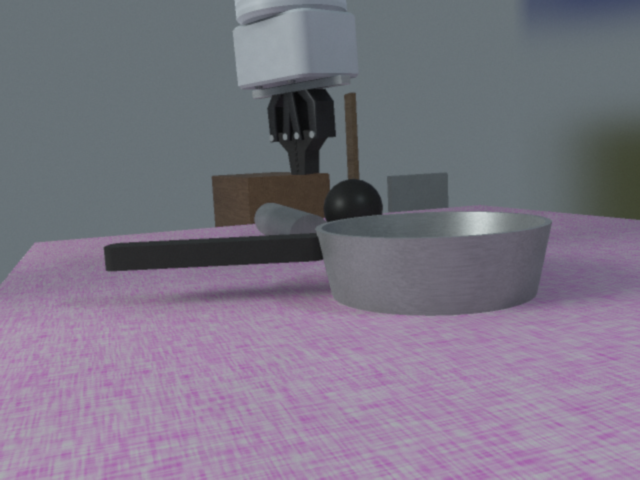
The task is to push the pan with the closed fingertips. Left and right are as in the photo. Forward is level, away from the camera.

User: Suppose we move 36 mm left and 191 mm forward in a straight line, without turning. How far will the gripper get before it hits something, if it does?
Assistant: All the way
